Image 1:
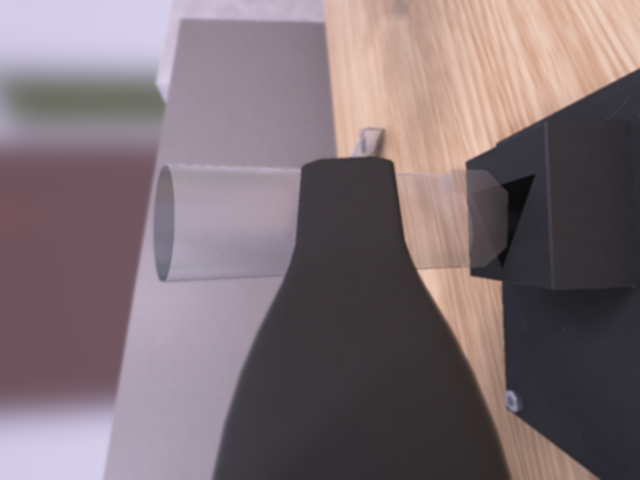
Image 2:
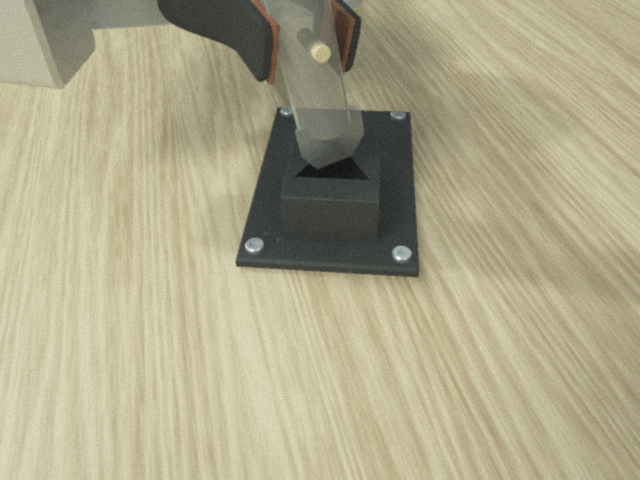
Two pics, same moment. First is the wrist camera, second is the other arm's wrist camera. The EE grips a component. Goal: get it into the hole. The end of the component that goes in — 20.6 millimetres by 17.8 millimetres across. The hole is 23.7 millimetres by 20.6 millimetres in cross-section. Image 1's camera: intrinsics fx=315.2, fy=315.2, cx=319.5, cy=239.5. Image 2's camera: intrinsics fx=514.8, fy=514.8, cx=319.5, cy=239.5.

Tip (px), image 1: (495, 219)
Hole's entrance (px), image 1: (500, 212)
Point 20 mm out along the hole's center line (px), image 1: (420, 214)
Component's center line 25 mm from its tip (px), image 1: (400, 219)
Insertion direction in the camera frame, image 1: [1.00, -0.03, 0.08]
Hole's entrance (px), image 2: (333, 164)
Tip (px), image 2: (330, 156)
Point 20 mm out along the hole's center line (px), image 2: (333, 110)
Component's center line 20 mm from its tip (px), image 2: (318, 101)
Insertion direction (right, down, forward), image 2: [0.02, 0.69, 0.72]
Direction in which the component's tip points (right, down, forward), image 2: [0.19, 0.69, 0.70]
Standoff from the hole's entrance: 2.0 mm
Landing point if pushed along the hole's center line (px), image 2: (330, 161)
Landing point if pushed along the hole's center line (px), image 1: (503, 219)
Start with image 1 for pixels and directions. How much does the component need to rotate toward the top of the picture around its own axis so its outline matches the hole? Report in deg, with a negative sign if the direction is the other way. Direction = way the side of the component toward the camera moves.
-26
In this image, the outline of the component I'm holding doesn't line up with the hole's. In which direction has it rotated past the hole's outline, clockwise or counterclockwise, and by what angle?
Counterclockwise, 26°.
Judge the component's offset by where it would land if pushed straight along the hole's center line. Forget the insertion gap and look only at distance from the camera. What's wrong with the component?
Too close to the camera.
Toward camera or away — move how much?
1.1 mm away from the camera.
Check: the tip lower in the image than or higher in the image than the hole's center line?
Lower
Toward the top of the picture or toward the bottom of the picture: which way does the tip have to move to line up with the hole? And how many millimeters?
Up, 1.5 mm
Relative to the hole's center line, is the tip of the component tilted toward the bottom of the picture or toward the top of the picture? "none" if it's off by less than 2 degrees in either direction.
none
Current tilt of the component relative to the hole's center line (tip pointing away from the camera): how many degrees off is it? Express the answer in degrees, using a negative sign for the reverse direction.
10
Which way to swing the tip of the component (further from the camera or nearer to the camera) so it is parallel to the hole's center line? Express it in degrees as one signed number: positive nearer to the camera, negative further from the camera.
10
